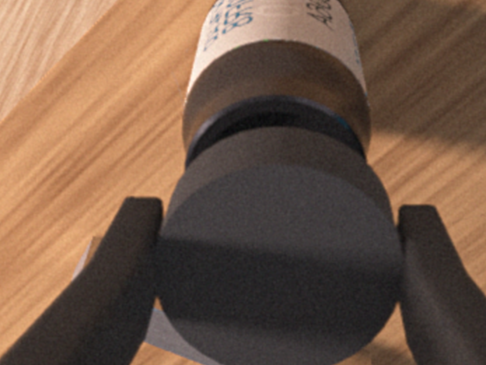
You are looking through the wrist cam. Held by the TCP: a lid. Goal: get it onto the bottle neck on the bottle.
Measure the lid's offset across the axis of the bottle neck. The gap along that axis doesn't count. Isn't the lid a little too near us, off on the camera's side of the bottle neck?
No

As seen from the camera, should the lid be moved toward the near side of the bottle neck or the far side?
near

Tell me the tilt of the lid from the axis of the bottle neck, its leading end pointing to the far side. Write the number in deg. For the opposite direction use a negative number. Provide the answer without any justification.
+5

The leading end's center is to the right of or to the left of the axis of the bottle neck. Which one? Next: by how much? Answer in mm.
Right, 1 mm

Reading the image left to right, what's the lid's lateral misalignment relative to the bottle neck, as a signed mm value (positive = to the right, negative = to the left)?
+1 mm
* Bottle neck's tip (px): (276, 177)
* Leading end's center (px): (280, 230)
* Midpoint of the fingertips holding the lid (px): (280, 238)
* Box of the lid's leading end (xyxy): [166, 126, 393, 323]
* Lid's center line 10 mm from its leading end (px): (279, 256)
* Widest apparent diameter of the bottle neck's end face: 177 px
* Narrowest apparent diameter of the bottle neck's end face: 148 px
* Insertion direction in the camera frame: [-0.03, -0.46, 0.89]
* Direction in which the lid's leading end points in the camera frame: [-0.01, -0.37, 0.93]
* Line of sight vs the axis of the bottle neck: 34°

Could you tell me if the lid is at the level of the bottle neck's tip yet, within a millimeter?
No
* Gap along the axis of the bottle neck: 19 mm
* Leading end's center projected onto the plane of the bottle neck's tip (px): (280, 180)
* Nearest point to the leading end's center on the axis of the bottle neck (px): (275, 227)
